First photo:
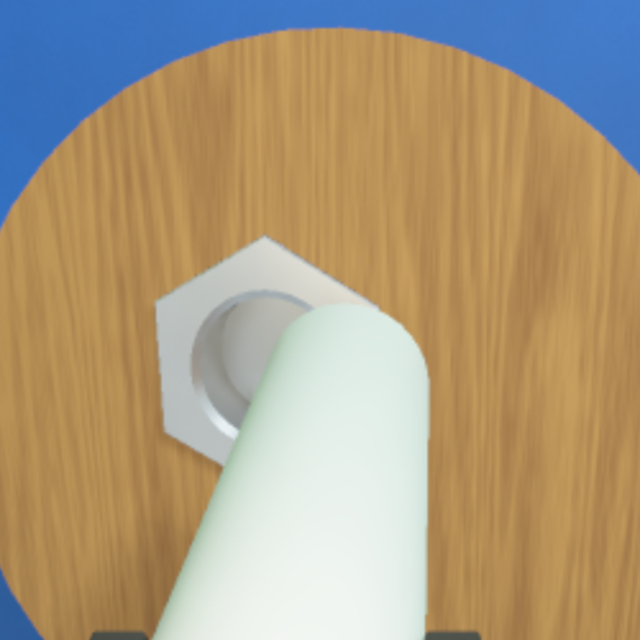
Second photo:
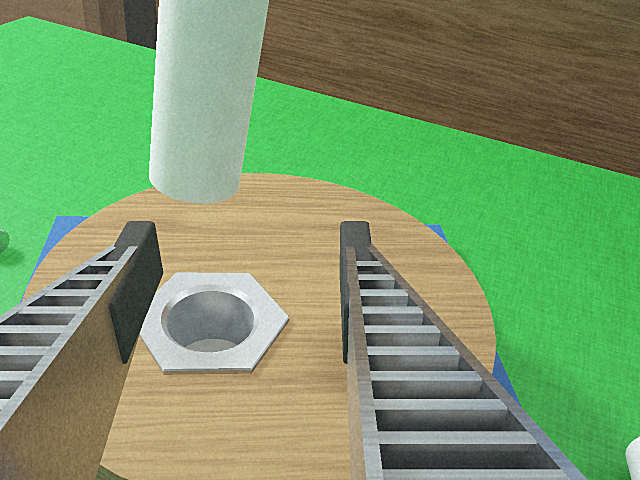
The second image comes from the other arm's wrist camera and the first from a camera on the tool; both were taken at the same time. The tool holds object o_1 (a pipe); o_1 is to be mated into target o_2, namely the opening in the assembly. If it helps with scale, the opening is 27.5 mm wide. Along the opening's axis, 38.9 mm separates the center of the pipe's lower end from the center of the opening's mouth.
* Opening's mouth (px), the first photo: [268, 372]
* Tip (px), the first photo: [347, 386]
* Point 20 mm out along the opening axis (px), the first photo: [252, 391]
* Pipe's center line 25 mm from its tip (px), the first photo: [336, 440]
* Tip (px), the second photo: [194, 178]
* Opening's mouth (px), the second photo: [210, 316]
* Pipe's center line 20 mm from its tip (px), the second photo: [201, 117]
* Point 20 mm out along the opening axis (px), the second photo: [210, 267]
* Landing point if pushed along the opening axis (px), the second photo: [198, 277]
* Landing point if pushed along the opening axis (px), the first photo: [364, 348]

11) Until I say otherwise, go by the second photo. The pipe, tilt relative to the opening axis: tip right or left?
Left

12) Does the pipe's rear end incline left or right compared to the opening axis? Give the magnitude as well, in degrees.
7 degrees right

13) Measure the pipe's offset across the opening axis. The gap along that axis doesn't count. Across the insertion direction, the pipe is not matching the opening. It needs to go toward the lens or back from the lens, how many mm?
Toward the lens, 19.1 mm.

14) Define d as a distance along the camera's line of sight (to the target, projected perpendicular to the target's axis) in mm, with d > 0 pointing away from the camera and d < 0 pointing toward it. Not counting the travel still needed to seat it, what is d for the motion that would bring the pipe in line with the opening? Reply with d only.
-19.1

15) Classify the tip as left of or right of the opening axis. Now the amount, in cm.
0.38 cm left

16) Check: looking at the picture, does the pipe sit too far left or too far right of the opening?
Too far left

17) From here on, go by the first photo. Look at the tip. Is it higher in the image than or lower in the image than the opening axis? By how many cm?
0.45 cm higher

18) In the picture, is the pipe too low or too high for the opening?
It's too high in the picture.
